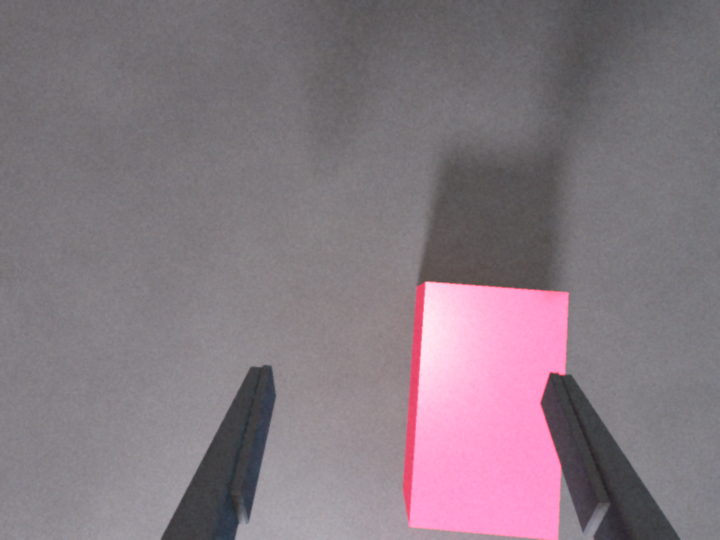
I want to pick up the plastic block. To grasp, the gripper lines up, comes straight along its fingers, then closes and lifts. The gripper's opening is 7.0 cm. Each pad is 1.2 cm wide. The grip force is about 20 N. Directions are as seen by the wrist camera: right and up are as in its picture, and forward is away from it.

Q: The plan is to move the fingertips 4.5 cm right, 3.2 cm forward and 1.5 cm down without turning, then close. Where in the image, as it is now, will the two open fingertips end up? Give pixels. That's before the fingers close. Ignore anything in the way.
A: (429, 405) and (647, 411)

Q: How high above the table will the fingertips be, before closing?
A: 1.8 cm

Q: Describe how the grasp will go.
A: A finger hits the plastic block on the way in.
